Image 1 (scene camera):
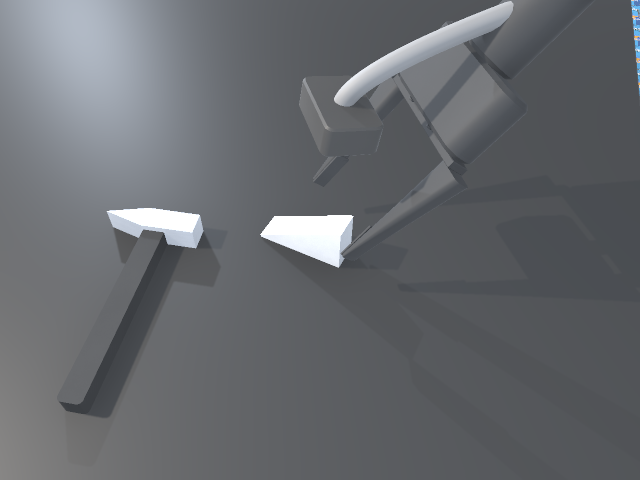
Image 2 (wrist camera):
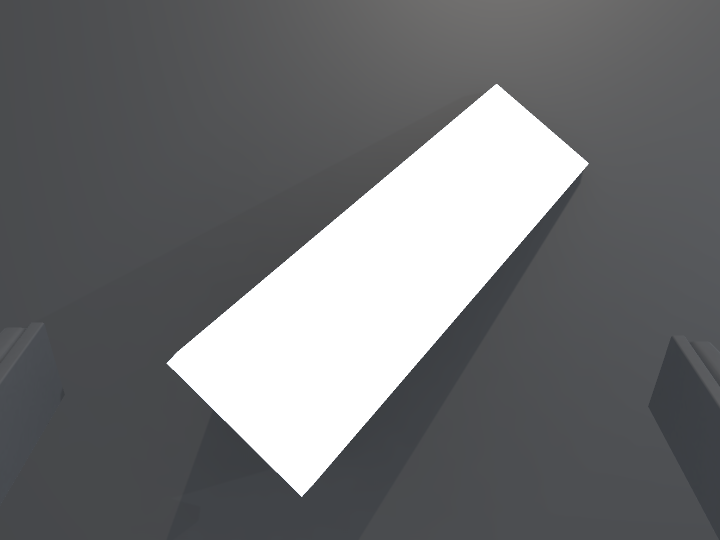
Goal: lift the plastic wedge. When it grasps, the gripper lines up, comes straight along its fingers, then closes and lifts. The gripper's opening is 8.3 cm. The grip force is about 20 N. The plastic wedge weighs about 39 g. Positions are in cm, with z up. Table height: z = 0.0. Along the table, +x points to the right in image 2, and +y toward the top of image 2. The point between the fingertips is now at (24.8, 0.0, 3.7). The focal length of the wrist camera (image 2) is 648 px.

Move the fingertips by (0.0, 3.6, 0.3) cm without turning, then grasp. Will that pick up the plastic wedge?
No.

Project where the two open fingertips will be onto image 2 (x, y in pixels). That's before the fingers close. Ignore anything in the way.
(63, 101) and (648, 113)

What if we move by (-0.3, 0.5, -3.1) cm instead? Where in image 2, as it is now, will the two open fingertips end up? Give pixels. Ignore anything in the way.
(118, 334) and (562, 343)
